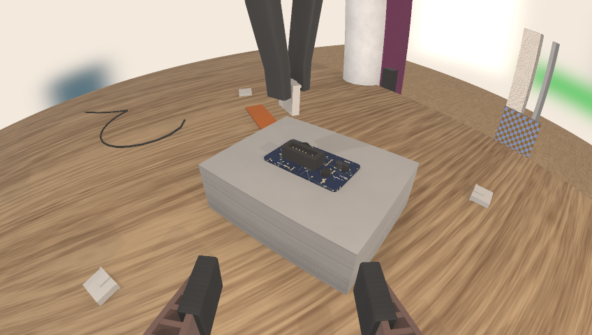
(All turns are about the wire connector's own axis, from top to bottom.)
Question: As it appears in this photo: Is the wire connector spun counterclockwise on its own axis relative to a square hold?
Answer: no
